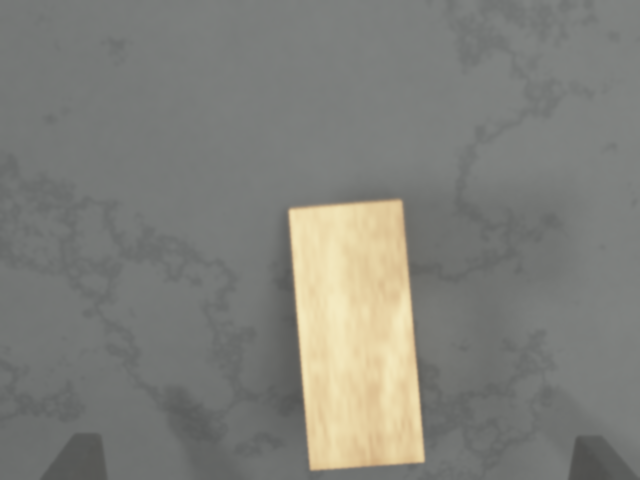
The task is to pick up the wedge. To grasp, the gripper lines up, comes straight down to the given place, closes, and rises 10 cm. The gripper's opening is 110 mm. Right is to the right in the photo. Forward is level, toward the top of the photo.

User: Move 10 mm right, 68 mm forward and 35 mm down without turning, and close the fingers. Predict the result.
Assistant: The fingers miss it, and close on air.

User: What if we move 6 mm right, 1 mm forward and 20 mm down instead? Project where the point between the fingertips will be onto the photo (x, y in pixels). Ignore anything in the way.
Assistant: [357, 404]
